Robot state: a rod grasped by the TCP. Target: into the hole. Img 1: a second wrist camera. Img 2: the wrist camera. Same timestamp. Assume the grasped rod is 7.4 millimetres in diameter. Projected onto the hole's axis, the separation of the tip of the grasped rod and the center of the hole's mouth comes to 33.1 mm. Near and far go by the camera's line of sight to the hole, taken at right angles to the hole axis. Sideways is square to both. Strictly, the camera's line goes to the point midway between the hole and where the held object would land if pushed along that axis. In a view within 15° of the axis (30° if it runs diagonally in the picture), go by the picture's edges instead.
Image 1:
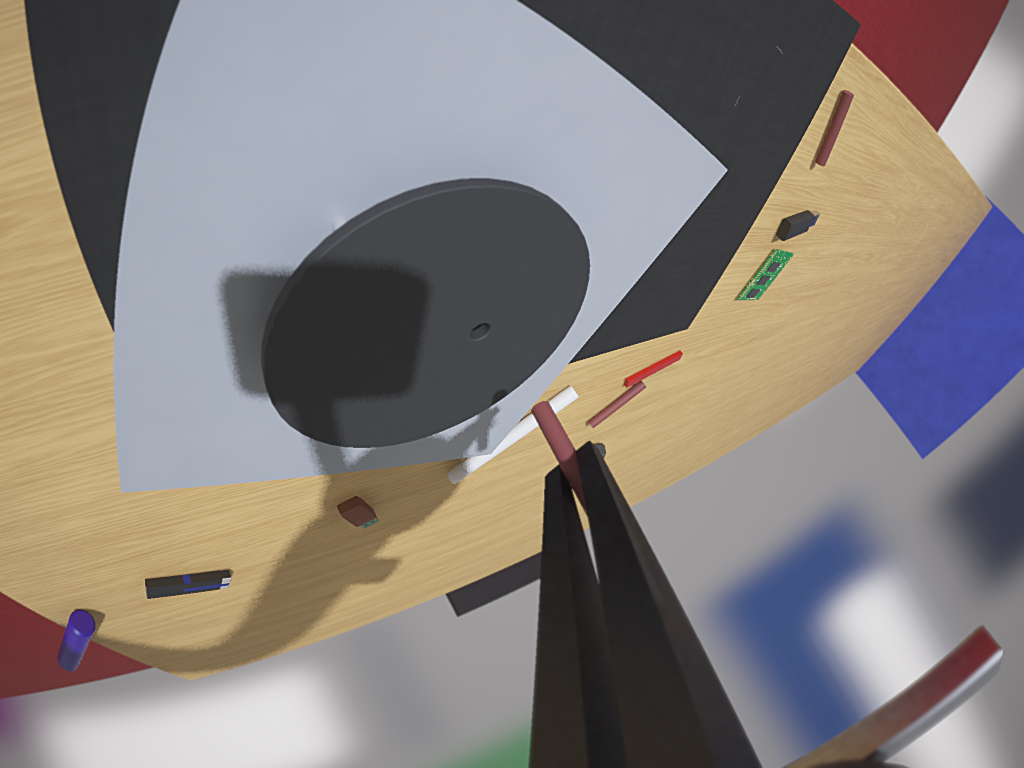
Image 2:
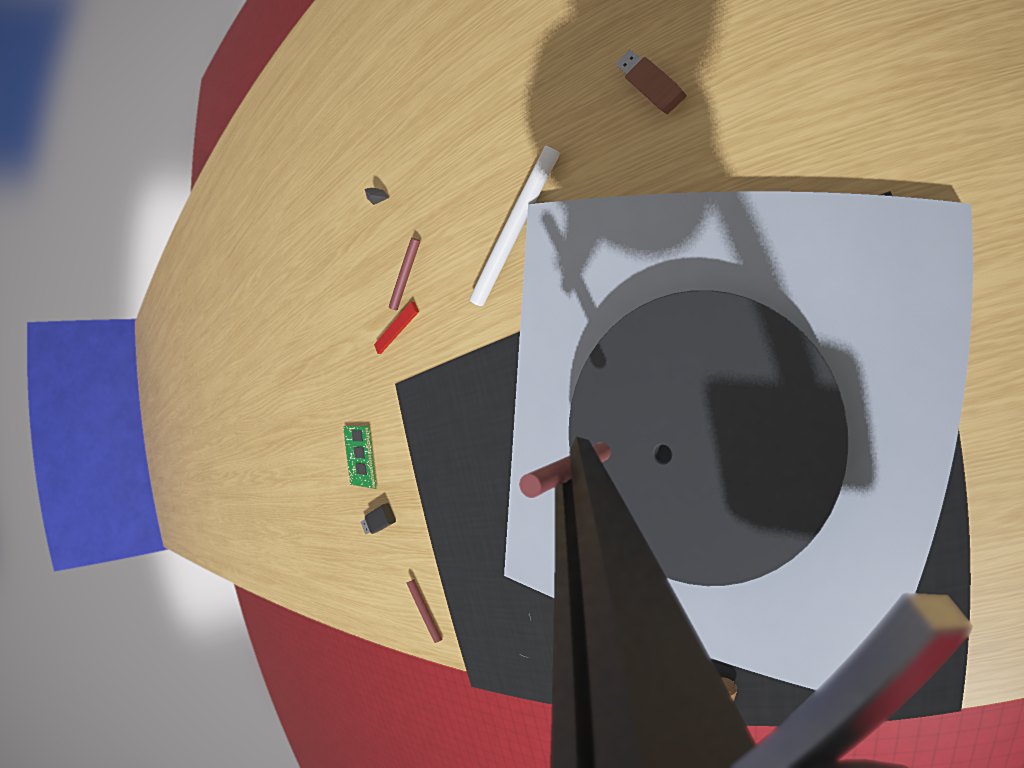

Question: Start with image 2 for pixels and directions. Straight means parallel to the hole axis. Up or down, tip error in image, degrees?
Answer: Up 3.0°
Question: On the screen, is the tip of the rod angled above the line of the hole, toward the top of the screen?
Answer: Yes
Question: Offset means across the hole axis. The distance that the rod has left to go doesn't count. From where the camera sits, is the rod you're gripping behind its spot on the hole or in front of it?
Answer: Behind
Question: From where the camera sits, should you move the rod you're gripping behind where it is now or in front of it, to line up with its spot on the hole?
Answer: In front
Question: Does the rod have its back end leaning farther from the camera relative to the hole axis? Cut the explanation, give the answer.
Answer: No
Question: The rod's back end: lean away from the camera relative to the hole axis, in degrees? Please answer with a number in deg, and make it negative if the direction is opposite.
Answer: -5.5
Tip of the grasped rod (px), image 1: (540, 407)
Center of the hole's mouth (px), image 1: (480, 332)
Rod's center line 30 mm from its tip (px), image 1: (577, 475)
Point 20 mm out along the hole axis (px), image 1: (505, 371)
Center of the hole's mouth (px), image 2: (662, 454)
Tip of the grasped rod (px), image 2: (601, 451)
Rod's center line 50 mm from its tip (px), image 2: (536, 482)
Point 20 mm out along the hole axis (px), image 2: (643, 463)
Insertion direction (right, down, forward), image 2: [0.63, -0.06, 0.77]
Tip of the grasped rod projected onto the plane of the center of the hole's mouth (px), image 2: (638, 438)
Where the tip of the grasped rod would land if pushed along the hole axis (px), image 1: (498, 343)
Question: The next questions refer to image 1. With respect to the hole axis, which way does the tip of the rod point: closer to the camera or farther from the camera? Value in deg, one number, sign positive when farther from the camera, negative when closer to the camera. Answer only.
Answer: 4.9
